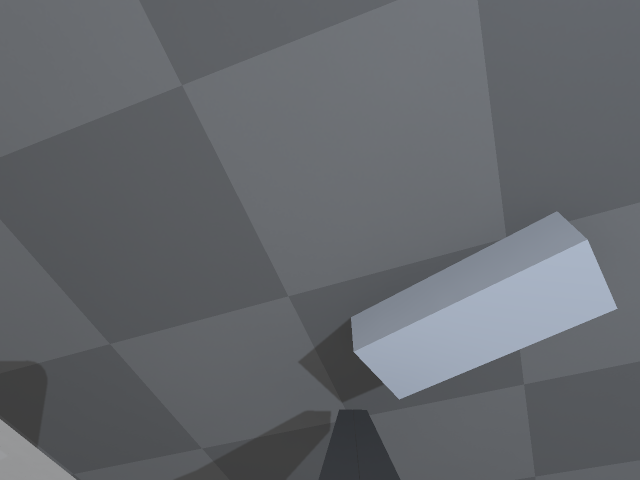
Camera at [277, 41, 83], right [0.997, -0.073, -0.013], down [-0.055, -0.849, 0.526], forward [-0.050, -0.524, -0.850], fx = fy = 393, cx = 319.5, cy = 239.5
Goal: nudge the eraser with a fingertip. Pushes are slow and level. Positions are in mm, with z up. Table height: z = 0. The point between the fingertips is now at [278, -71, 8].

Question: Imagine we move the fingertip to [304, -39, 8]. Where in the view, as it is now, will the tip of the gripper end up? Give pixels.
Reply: [446, 340]

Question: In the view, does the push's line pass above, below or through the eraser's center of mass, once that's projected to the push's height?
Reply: Through it

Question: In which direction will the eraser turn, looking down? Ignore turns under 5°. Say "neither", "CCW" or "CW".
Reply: neither
